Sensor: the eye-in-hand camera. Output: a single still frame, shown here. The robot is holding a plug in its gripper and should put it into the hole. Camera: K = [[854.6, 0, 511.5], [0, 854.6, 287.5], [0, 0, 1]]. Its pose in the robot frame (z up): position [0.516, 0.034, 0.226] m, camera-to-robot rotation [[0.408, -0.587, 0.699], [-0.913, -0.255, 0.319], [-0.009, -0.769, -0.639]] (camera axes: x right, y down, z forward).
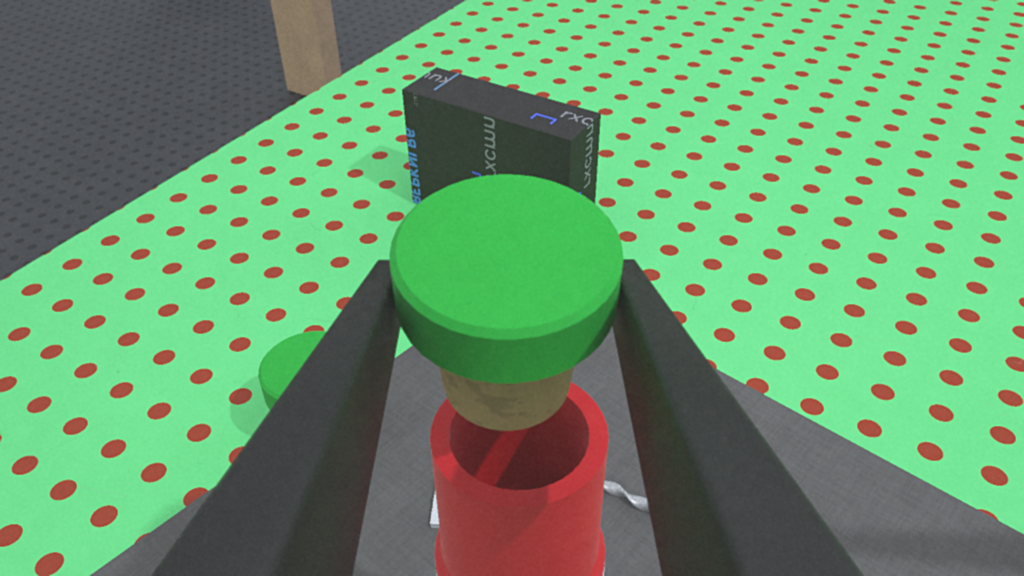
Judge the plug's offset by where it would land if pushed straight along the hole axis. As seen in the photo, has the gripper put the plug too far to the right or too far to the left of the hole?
It has put it too far to the left.
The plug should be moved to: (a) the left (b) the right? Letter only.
b
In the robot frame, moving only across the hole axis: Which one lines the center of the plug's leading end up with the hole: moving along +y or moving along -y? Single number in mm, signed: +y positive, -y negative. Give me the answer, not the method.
-3.4
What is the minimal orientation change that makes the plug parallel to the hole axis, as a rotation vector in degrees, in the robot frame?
[-4, 6, 0]
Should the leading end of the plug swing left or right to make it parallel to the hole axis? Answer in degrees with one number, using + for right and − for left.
1
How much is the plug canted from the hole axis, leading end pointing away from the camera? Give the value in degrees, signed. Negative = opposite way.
7
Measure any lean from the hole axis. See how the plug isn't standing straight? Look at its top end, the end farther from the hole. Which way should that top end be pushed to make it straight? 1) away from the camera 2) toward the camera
1
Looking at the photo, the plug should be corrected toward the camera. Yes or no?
Yes
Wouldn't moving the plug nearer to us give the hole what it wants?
Yes
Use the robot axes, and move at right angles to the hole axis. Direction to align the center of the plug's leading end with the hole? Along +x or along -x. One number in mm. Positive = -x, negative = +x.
2.6
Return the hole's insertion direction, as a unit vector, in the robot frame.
[0.00, 0.00, -1.00]
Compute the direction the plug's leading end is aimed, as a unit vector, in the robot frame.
[0.11, 0.06, -0.99]
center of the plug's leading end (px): (506, 377)
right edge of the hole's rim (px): (589, 431)
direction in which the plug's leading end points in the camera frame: [0.00, 0.68, 0.73]
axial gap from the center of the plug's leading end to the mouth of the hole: 9.7 mm
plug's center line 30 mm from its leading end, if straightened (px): (504, 231)
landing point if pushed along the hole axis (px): (507, 416)
